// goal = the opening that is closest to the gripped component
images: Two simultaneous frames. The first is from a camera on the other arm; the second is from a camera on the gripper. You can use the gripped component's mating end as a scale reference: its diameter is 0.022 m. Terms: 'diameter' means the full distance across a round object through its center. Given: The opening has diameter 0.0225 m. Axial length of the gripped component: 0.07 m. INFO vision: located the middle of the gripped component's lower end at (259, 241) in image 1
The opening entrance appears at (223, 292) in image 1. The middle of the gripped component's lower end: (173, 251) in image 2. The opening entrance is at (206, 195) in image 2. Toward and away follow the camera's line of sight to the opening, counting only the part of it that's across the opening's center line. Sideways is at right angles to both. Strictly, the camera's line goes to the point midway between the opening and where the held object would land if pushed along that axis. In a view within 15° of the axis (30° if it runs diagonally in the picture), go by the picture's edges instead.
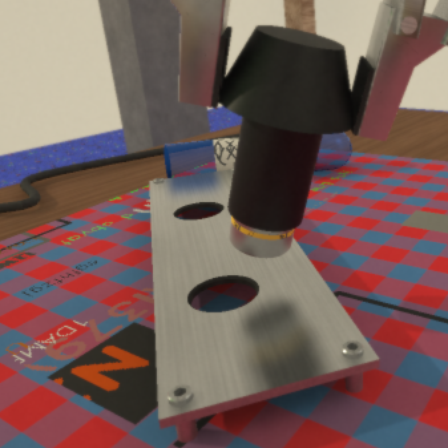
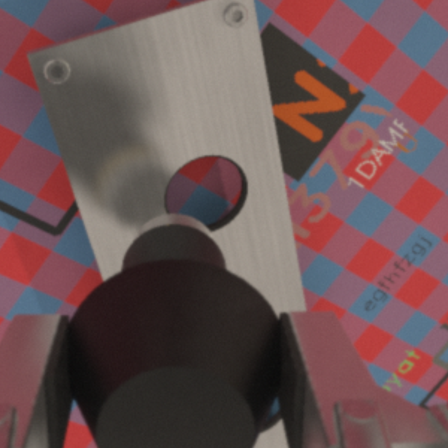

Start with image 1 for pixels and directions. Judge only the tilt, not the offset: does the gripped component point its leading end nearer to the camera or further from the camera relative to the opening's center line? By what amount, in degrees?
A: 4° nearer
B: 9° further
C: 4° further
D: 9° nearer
B
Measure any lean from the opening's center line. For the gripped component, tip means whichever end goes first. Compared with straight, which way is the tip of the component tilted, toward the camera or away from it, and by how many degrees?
Away from the camera, 9°
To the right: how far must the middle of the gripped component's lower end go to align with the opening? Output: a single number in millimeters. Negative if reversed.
-14.3
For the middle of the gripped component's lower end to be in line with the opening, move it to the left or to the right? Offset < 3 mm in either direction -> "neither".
left
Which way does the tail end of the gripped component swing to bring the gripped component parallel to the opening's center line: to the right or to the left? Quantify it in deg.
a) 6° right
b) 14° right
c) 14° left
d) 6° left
c
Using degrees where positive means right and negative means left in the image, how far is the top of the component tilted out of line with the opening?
14°
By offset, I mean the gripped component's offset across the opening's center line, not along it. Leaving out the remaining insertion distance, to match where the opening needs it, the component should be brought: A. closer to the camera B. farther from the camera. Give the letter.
A
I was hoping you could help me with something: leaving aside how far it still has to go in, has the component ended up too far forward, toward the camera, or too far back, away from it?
back
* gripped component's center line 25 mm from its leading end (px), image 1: (272, 176)
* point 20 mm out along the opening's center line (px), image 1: (216, 239)
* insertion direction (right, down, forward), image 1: [0.05, 0.94, 0.33]
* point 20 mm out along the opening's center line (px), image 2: (231, 231)
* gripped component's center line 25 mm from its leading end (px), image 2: (174, 299)
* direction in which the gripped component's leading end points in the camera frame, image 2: [-0.01, -0.32, 0.95]
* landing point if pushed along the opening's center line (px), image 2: (159, 223)
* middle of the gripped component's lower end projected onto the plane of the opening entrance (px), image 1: (263, 279)
